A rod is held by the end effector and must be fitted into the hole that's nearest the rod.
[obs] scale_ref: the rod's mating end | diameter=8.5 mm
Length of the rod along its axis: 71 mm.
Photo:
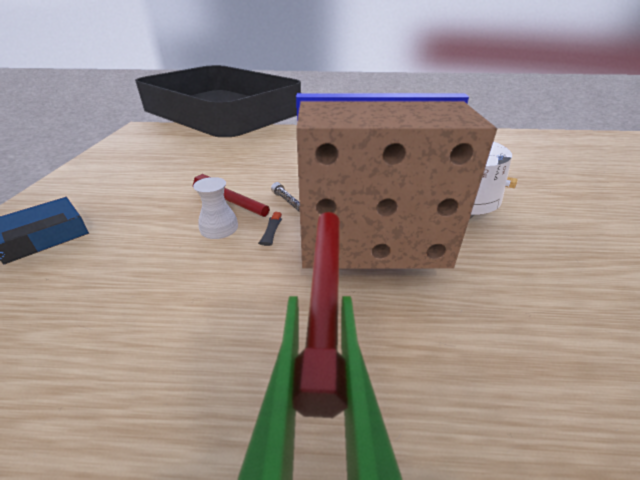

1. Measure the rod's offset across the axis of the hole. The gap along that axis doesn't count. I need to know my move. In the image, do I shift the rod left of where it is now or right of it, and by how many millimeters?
Left of it, 0.9 mm

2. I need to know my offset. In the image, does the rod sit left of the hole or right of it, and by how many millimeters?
Right of it, 0.9 mm

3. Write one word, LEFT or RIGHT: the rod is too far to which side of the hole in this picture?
RIGHT

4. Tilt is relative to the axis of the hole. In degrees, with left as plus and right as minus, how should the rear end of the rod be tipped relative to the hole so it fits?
-3°

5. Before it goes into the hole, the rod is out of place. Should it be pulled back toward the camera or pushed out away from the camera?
Pushed out

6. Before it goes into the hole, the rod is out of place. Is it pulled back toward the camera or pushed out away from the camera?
Pulled back

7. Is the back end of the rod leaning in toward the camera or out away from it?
away

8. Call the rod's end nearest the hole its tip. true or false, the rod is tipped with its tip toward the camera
true

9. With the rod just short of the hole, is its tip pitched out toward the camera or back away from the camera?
Out toward the camera
